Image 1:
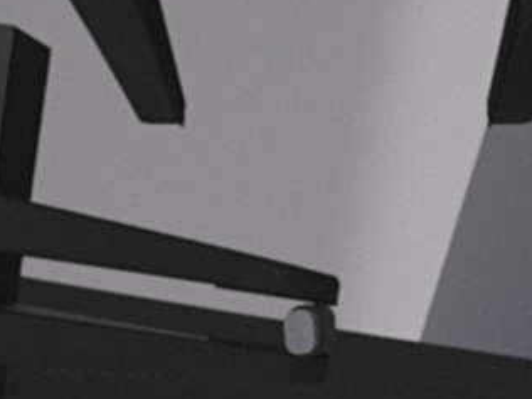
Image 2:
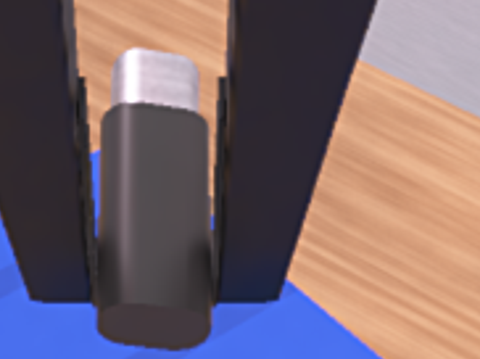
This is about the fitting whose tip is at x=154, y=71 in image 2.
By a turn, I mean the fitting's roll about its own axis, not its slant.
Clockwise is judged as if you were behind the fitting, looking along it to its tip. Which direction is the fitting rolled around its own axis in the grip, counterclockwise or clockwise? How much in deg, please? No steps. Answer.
clockwise, 12°

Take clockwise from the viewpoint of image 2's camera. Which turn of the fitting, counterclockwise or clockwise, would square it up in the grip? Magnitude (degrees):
counterclockwise, 12°

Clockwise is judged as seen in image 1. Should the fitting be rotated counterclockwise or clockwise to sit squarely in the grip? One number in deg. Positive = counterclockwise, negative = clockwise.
-12

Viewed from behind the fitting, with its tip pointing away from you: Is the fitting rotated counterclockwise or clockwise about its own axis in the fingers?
clockwise
